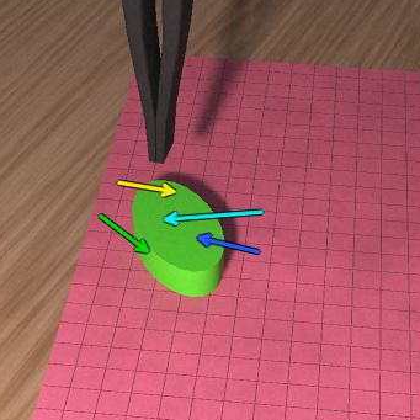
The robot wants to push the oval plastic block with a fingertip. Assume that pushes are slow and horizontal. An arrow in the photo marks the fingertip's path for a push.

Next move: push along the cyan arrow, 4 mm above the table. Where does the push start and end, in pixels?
From (261, 212) to (166, 219)

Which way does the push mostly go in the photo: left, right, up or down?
left

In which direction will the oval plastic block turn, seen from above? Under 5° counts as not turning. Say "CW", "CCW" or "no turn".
CCW
